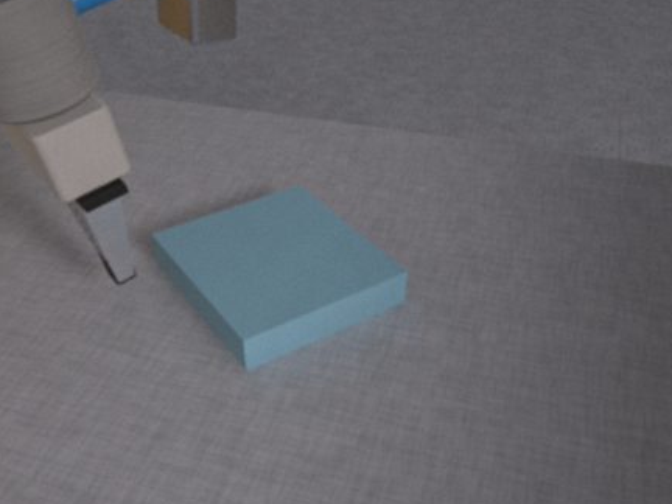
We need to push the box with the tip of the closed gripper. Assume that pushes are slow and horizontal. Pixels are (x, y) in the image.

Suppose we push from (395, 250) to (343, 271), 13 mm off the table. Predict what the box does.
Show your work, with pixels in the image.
In the image, it goes mostly left.
The center of mass is at (275, 267).
The push's line passes below the center of mass.
Pushing left, below the center of mass, turns it clockwise.
Answer: It slides, and turns clockwise by about 10° (seen from above).
